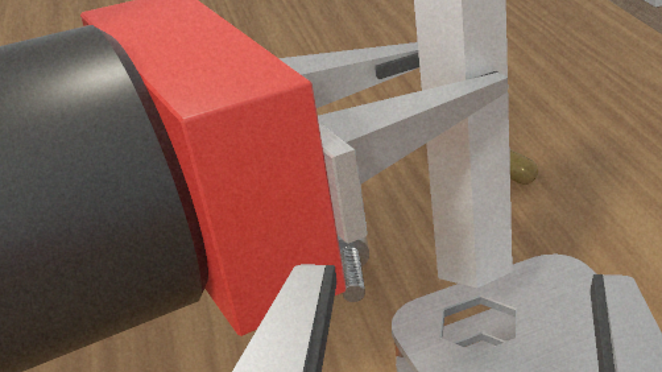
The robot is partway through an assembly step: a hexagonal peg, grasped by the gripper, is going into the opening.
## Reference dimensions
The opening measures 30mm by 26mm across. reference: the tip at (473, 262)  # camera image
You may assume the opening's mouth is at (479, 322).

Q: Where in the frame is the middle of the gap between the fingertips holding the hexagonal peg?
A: (472, 64)
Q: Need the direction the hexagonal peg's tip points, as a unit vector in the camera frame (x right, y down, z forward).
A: [0.05, 0.82, 0.57]
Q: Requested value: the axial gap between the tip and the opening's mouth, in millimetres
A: 21
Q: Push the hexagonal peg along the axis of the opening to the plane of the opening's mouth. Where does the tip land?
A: (475, 307)
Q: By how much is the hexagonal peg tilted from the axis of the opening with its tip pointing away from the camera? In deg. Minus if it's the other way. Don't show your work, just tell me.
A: -1
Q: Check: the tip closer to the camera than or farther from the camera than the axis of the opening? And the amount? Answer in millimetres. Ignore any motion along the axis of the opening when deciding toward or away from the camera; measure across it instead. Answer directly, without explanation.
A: 8 mm farther
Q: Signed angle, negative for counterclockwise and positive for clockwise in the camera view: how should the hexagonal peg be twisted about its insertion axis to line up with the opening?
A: 7°
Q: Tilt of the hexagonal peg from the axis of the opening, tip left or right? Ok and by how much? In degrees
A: 1° right
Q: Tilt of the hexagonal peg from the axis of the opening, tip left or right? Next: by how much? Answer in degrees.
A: 1° right
